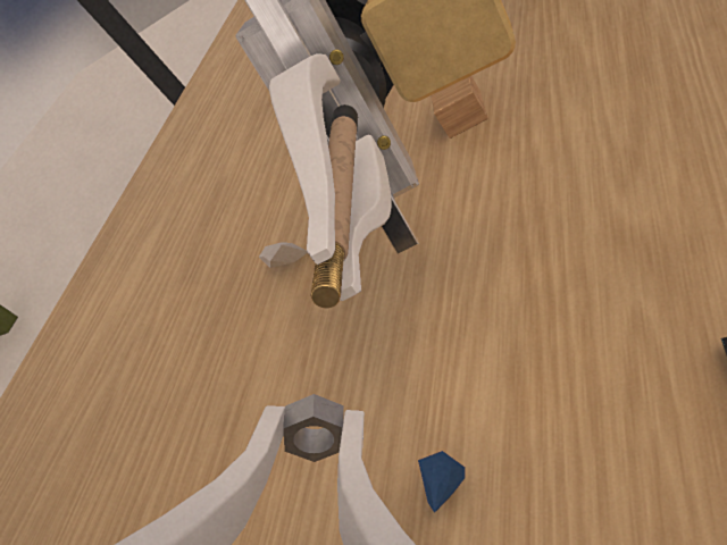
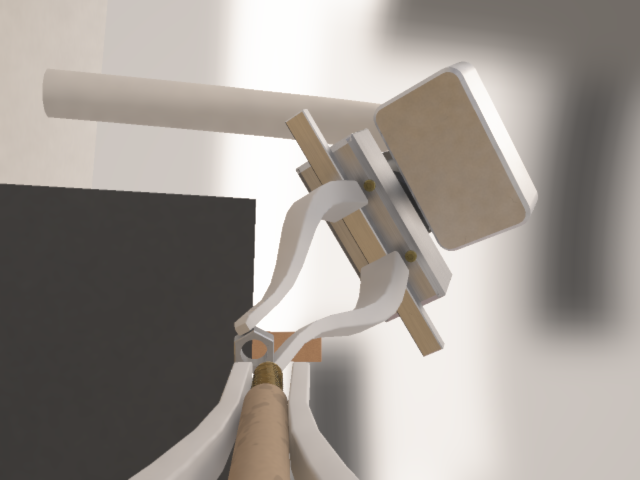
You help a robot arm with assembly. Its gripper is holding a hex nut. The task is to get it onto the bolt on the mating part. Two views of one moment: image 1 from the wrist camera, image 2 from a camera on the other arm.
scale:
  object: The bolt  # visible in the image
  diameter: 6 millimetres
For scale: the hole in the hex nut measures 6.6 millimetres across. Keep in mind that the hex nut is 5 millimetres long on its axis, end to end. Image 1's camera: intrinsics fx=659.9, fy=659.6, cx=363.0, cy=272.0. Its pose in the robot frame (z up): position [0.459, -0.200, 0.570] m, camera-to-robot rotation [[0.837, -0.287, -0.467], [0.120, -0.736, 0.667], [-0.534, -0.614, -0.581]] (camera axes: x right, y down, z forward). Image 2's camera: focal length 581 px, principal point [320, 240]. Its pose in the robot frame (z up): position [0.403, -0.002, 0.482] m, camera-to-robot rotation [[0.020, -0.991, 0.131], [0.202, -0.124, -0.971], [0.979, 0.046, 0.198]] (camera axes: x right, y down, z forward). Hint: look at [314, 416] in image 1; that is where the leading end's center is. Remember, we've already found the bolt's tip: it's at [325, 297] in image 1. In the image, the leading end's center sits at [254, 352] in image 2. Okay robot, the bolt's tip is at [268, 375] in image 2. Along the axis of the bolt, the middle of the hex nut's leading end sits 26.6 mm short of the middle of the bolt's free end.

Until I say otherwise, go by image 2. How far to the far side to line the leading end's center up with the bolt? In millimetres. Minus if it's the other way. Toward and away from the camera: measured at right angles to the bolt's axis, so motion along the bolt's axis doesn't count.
-3.1
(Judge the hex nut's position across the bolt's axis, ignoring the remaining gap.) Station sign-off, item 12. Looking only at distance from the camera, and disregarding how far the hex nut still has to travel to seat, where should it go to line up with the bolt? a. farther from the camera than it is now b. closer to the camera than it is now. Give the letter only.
b
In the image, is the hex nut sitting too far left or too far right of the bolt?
Left
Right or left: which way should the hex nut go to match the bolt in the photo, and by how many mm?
Right, 3.7 mm
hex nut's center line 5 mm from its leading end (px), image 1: [313, 439]
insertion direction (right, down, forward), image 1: [0.02, -0.58, 0.82]
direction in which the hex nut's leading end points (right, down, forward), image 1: [-0.03, -0.58, 0.81]
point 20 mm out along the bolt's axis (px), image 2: [270, 349]
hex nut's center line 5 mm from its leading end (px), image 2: [254, 346]
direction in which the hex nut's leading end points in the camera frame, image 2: [0.09, 0.11, -0.99]
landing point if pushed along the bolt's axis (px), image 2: [247, 388]
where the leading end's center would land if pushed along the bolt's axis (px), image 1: [325, 316]
